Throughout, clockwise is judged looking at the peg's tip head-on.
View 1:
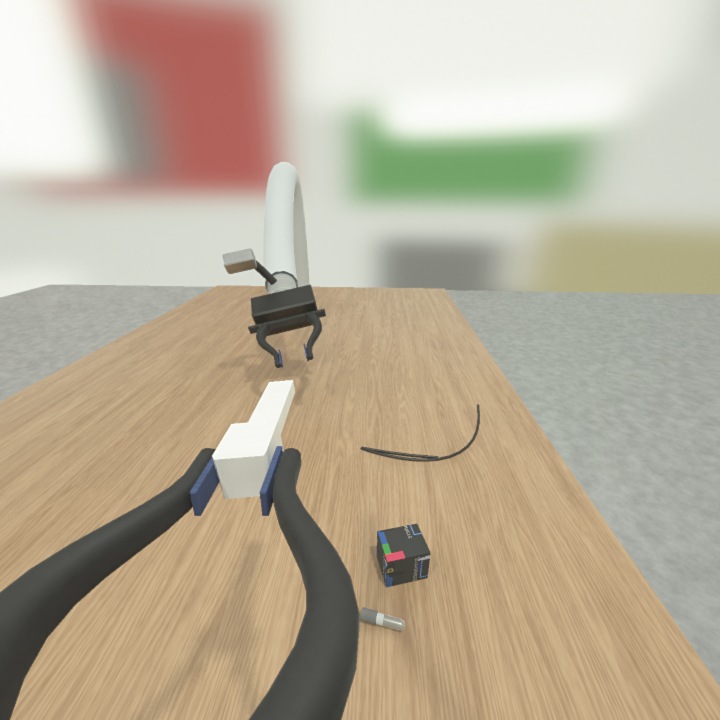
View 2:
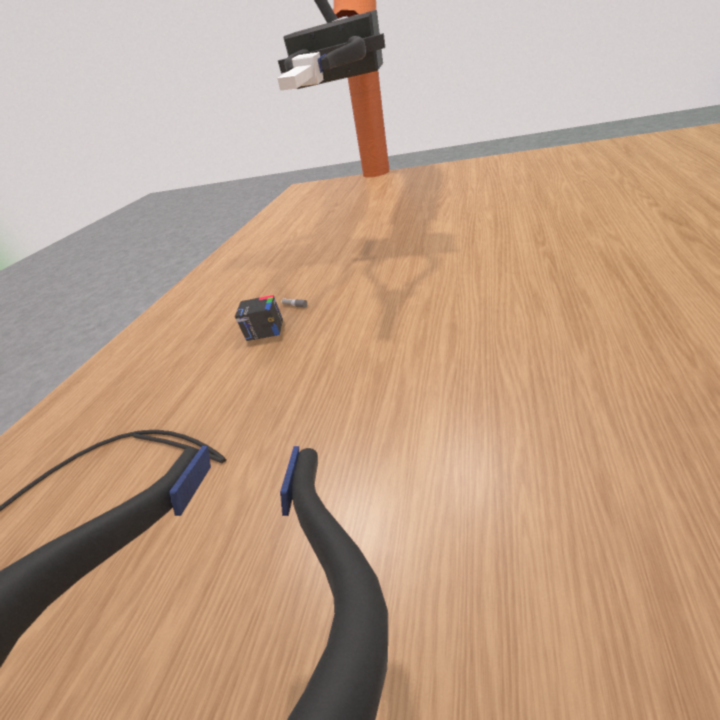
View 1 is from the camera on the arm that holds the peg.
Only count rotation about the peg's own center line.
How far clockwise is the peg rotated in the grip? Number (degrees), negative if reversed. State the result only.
4.8
